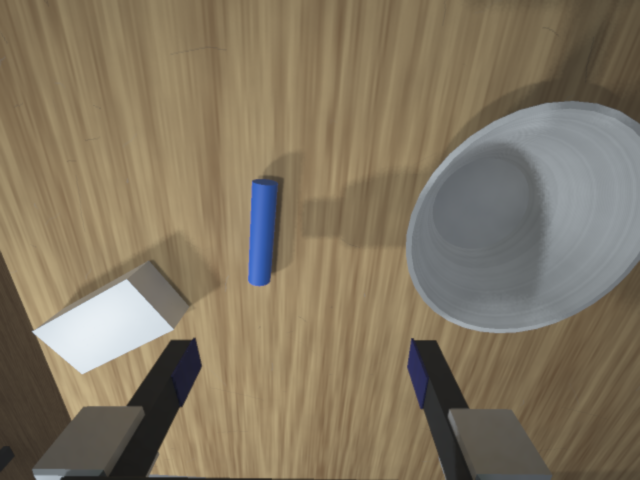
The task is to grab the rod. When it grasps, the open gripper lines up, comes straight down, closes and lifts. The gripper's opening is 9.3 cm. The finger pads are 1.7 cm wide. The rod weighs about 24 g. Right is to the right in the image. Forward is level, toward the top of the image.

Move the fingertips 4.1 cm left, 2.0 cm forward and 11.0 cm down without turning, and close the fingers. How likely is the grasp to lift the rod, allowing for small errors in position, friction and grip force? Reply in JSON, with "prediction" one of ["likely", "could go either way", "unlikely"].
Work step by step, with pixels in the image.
Open fingertips: (198, 223) and (320, 223)
Their height above the table: 2.4 cm
Way in: clear.
Between the pads: nothing. They close 0.4 cm short of it.
Answer: {"prediction": "unlikely"}

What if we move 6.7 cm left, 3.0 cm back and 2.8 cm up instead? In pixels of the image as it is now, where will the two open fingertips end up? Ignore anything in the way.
(19, 457) and (248, 459)

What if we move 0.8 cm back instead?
(202, 365) and (406, 366)

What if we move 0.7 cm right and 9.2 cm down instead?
(257, 258) and (385, 257)

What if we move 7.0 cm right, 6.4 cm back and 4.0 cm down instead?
(345, 382) and (488, 383)

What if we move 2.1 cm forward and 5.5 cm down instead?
(230, 254) and (388, 253)

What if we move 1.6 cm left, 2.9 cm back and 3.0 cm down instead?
(200, 351) and (360, 351)

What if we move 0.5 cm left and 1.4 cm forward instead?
(183, 327) and (401, 327)

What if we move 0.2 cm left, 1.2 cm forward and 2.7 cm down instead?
(212, 294) and (393, 294)
